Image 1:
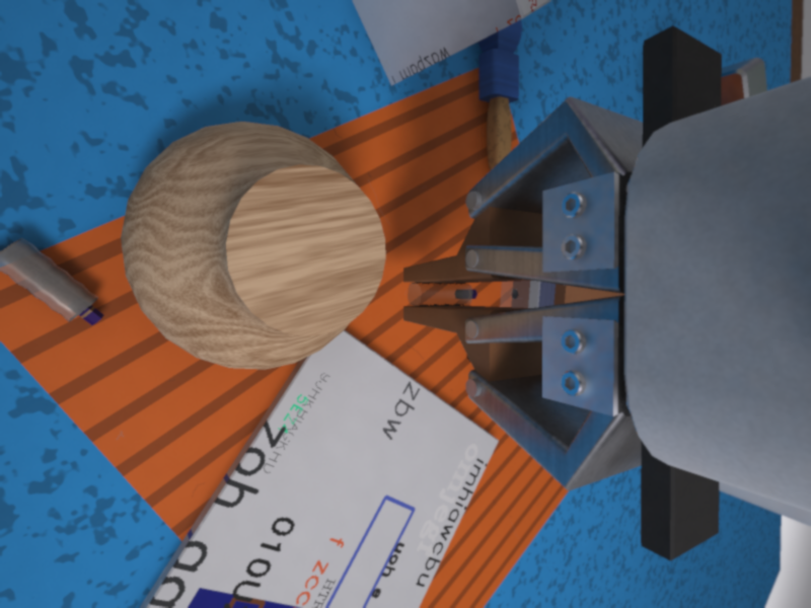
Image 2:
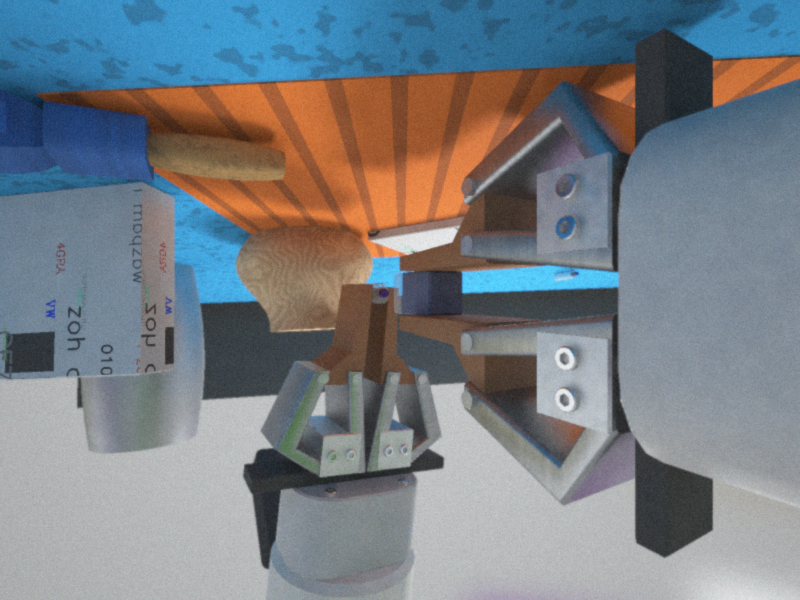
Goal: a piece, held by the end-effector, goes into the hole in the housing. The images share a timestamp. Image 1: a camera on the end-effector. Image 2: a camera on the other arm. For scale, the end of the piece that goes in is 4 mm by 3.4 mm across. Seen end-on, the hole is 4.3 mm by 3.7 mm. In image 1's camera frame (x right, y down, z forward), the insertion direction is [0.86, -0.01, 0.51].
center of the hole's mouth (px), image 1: [514, 294]
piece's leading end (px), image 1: [474, 294]
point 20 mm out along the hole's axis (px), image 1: [475, 294]
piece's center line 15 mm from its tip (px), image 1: [441, 294]
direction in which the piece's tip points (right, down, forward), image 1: [0.86, -0.01, 0.51]
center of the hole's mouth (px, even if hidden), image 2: [410, 293]
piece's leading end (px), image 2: [385, 293]
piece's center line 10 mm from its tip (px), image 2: [375, 293]
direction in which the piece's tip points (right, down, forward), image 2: [0.50, 0.00, -0.86]
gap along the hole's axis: 20.6 mm
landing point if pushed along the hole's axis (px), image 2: [410, 293]
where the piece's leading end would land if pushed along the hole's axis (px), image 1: [514, 293]

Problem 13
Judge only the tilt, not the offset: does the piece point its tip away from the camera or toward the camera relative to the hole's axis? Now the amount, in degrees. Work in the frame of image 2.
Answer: 0 degrees

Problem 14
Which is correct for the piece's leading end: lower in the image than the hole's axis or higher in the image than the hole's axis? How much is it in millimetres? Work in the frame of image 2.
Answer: 0.0 mm
